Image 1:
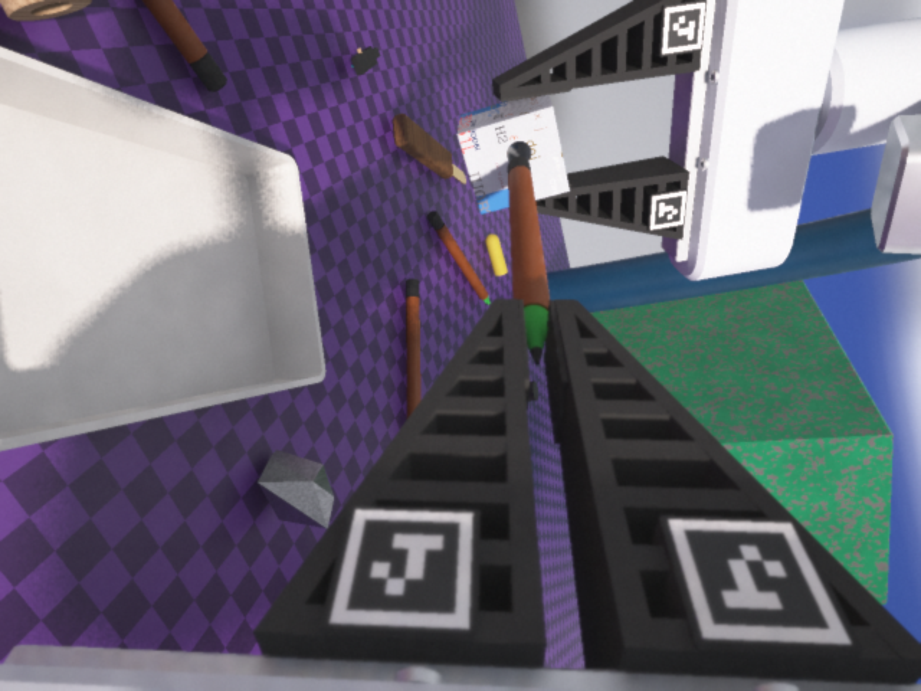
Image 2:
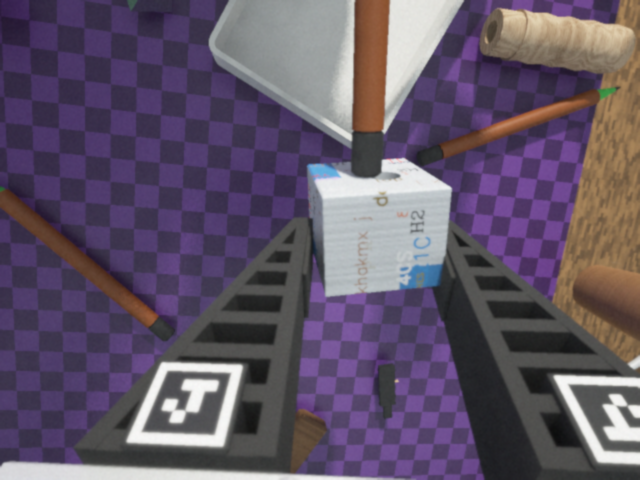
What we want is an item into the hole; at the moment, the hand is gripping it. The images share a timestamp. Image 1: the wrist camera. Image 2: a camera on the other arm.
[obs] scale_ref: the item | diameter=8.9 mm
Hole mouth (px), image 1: (519, 153)
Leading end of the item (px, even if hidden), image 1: (518, 167)
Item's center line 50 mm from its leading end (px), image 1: (523, 216)
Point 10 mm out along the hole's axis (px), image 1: (520, 162)
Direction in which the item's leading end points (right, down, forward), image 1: [0.06, -0.56, 0.82]
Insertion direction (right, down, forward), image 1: [0.05, -0.58, 0.81]
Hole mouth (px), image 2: (384, 175)
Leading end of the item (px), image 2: (366, 174)
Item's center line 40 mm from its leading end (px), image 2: (371, 17)
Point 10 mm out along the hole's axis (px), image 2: (385, 140)
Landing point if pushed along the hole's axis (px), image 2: (366, 175)
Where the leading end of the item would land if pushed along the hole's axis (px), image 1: (518, 166)
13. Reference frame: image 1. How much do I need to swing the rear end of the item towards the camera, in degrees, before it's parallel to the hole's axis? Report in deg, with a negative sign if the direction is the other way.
-1
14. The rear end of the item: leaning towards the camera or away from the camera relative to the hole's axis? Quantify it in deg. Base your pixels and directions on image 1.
Towards, 1°
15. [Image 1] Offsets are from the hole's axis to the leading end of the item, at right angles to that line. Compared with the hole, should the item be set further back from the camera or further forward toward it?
Further forward
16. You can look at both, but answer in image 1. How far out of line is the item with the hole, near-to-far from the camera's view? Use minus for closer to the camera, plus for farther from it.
+5.0 mm
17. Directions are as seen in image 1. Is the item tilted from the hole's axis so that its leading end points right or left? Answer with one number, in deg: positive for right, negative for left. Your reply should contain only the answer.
0
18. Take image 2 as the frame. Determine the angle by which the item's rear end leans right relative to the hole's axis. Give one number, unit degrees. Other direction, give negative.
1
